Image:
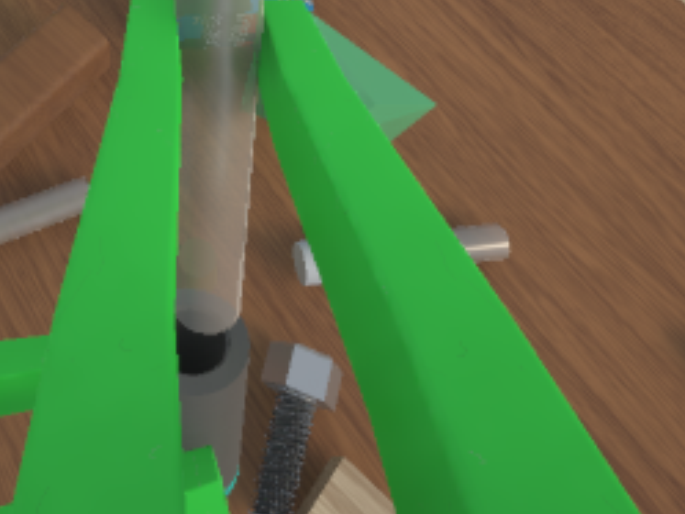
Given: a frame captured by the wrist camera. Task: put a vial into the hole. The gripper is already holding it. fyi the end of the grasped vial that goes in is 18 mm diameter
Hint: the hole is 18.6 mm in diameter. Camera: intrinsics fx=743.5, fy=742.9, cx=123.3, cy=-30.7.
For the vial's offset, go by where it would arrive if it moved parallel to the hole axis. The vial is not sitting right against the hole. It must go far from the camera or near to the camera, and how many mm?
Near to the camera, by 5.9 mm.
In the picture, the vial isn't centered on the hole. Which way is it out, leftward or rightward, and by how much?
Rightward, 3.6 mm
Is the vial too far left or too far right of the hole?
right
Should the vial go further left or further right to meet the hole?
left
